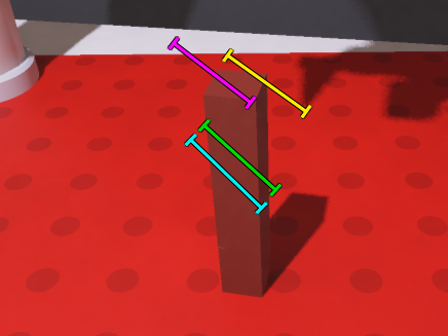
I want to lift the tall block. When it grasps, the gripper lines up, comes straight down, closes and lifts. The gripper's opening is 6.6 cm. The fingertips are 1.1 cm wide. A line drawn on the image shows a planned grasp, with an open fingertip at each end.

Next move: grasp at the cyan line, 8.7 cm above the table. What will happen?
A finger catches its edge, and pushes it aside.
